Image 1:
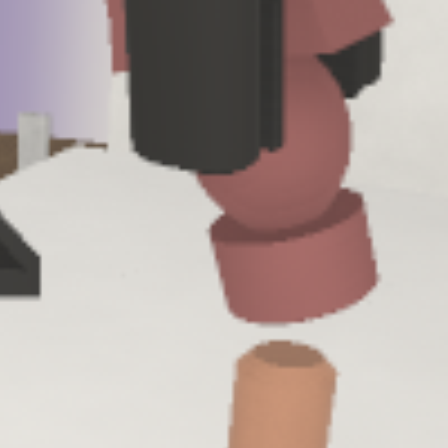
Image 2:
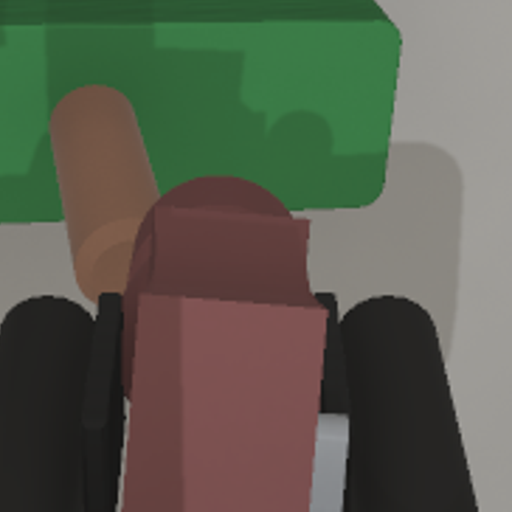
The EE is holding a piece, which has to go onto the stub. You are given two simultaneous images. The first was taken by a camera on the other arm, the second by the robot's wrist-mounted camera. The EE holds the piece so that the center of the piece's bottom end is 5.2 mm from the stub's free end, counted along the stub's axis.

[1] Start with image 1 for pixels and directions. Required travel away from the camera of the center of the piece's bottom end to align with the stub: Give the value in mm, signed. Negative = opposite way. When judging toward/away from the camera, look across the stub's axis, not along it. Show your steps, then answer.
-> Image 1: leading end at (302, 291), stub at (288, 354)
Image 2: leading end at (218, 258), stub at (128, 273)
Let g be the gap along the axis, d the offset away from image 1's camera, and s the offset to the right in image 1
s ≈ 1.0 mm
In image 1 it looks 9.0 mm out along the axis: 0.93 g + 0.36 d = 9.0
In image 2 it looks 11.5 mm across the axis (right is positive): 0.97 d + 0.26 s = 11.5
Solving: g = 5.2 mm, d = 11.6 mm
Answer: -11.6
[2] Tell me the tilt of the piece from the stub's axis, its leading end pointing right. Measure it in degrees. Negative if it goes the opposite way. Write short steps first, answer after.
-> Leading end at (302, 291)
10 mm back along its center line: (288, 225)
If it were straight, that would be at (310, 223)
The difference has a component of 21.2 px left
At about 7.2 px/mm, that's 21.2 / 7.2 = 2.9 mm
Its rear end leans asin(2.9 / 10) = 17° that way, so its leading end points right
Answer: 17
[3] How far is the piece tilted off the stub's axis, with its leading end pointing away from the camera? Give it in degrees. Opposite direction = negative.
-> 5
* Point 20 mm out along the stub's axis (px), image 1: (304, 208)
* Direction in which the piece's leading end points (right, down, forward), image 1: [0.25, 0.90, 0.35]
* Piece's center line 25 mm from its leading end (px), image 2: (217, 344)
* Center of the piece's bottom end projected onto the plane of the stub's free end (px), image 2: (210, 235)
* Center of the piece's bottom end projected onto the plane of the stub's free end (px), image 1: (298, 326)
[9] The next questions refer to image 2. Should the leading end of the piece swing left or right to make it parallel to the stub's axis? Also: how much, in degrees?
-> 8° left
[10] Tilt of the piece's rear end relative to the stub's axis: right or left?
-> Left
